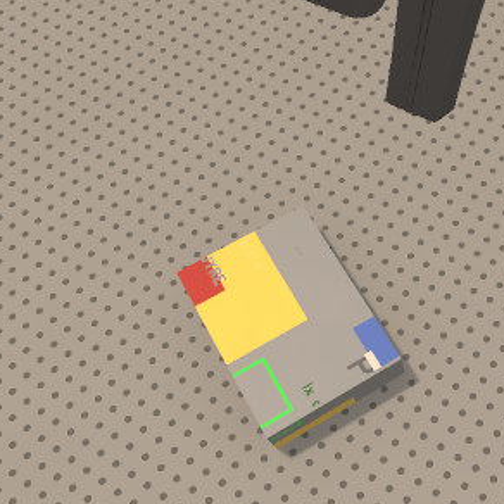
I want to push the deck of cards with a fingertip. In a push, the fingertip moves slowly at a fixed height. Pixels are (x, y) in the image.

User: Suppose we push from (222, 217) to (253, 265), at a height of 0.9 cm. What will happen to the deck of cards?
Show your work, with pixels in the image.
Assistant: In the image, it goes mostly down.
The center of mass is at (290, 322).
The push's line passes through the center of mass.
Pushing down, through the center of mass, slides it with almost no turn.
Answer: It slides along with almost no turn.
